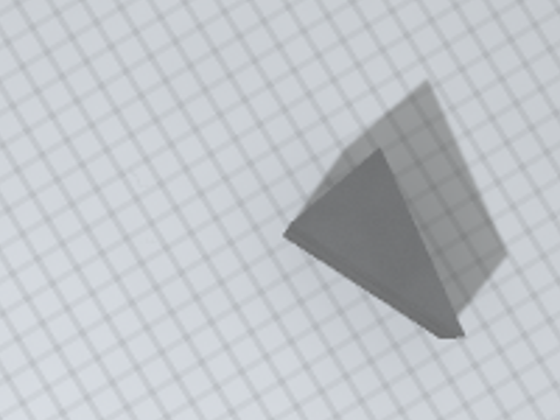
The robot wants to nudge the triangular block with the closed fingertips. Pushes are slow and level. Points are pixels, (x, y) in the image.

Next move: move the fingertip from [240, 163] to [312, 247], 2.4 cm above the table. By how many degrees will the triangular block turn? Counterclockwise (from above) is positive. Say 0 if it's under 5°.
27
